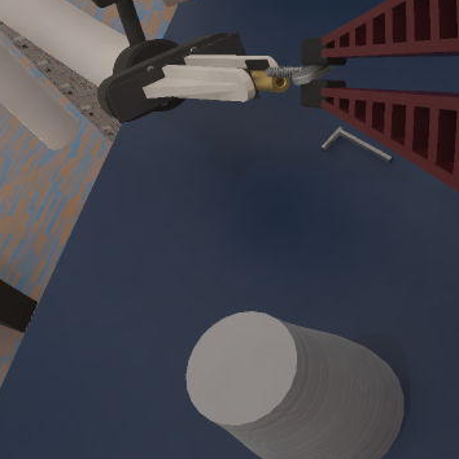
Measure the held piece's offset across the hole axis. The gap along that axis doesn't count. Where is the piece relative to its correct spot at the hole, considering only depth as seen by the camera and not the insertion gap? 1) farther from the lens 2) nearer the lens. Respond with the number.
2

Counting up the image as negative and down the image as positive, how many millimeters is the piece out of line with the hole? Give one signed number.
-3.8 mm

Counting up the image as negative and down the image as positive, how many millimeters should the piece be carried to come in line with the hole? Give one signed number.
+3.8 mm

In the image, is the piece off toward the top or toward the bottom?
Top
